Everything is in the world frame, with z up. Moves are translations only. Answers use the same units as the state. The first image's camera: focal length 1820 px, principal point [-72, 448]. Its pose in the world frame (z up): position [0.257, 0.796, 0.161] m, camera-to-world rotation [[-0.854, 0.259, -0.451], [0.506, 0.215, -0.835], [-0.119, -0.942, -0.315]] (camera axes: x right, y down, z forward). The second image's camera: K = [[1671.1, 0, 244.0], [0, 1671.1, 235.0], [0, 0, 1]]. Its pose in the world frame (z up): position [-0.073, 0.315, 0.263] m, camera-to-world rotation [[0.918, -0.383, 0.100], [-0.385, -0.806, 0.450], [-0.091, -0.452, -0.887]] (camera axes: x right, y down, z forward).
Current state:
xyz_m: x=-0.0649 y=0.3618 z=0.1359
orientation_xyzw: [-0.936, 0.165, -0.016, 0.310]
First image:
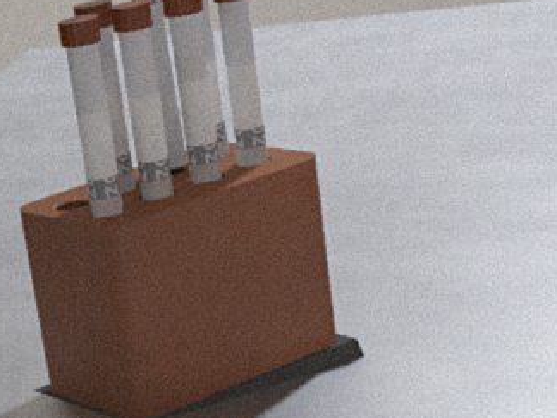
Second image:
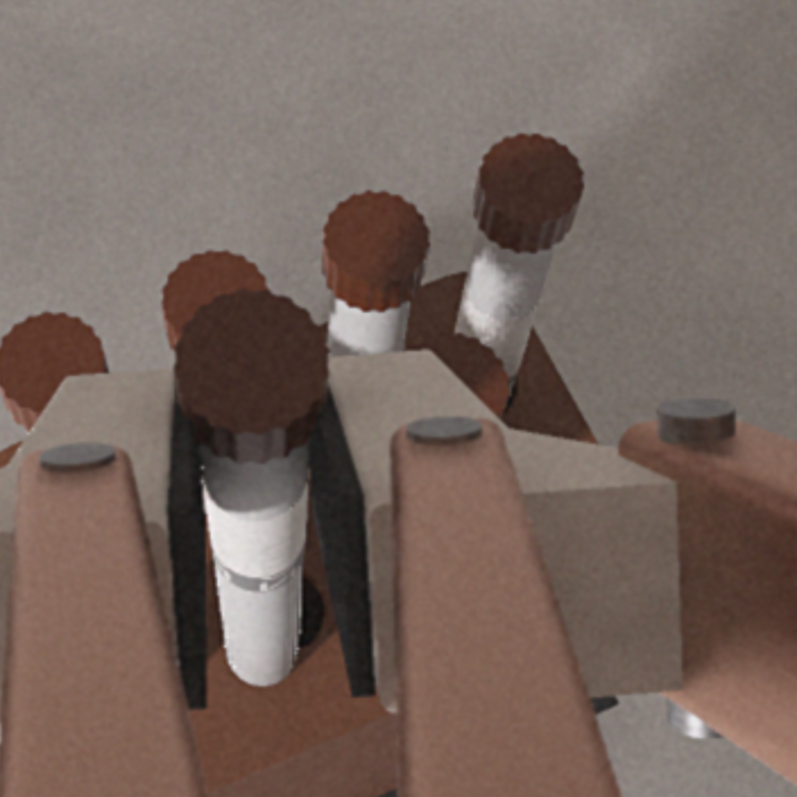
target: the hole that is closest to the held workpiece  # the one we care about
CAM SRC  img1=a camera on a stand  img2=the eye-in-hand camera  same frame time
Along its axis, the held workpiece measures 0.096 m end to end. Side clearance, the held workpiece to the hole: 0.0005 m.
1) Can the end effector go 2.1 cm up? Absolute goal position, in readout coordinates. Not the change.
x=-0.0649 y=0.3618 z=0.1569
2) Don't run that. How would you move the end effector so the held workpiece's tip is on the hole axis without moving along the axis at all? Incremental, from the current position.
x=0.0045 y=0.0037 z=-0.0004
